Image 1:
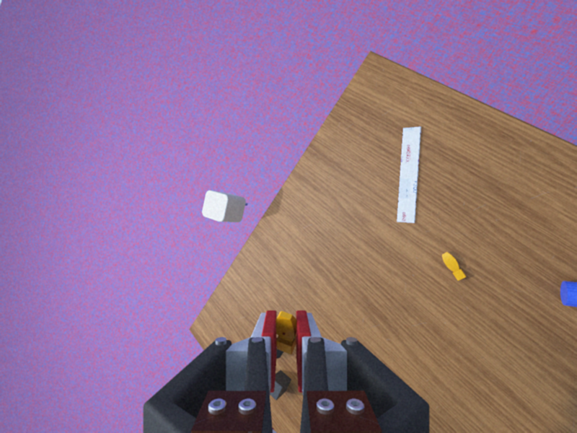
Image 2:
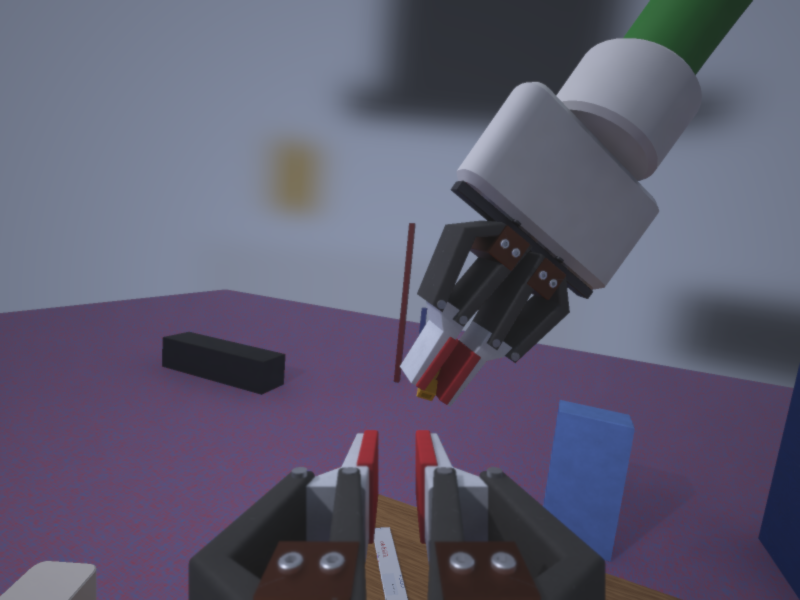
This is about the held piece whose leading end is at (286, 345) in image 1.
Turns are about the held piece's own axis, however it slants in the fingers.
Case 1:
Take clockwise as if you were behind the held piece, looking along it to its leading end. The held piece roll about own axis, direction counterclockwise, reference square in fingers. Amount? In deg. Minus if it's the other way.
-23
